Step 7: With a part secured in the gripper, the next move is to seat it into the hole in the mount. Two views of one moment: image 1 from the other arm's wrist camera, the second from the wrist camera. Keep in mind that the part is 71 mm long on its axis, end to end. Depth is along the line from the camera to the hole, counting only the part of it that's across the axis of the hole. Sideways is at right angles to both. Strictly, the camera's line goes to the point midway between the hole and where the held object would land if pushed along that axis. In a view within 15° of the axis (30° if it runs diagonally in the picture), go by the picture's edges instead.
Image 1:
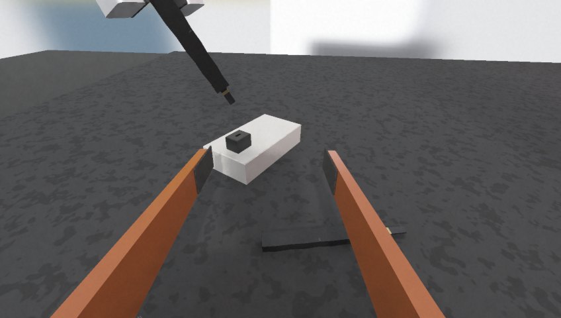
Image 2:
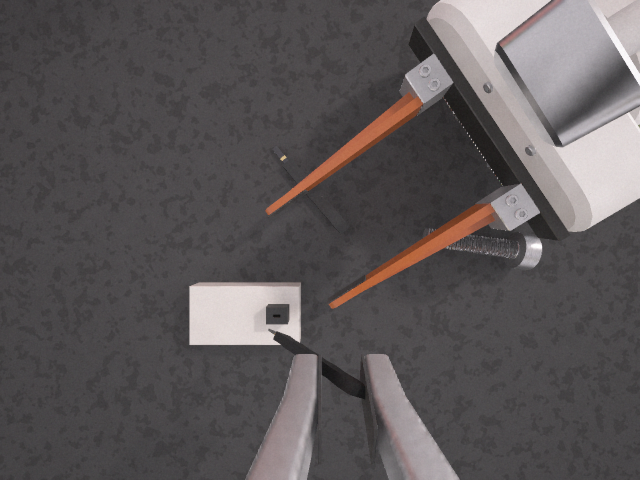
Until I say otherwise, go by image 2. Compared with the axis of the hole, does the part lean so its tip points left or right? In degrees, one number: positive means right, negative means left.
-28.9
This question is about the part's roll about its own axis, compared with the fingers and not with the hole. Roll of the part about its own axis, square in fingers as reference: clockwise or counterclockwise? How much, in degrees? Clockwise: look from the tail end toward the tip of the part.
Hard to tell from this view: probably between 56.0 degrees clockwise and 19.0 degrees clockwise. A closer look or another angle would help.
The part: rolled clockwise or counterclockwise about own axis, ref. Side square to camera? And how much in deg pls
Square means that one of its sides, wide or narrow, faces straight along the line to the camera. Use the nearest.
Hard to tell from this view: somewhere between 5.0 degrees clockwise and 32.0 degrees counterclockwise. A closer look or another angle would help.
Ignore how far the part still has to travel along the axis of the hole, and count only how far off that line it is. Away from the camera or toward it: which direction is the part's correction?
Toward the camera.
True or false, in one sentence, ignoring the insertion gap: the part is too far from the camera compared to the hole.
True, it is too far from the camera.
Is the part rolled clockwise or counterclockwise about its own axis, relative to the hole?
clockwise
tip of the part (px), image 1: [232, 102]
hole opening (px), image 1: [238, 135]
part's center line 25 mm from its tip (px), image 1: [209, 69]
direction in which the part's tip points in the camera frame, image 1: [0.29, 0.47, 0.83]
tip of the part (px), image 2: [270, 330]
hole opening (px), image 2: [276, 316]
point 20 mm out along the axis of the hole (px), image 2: [271, 326]
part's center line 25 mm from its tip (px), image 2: [293, 345]
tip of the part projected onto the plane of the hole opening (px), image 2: [276, 319]
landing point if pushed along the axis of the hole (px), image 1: [235, 134]
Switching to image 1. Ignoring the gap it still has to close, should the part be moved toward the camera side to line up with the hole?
Yes
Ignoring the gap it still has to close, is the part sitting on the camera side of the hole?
No
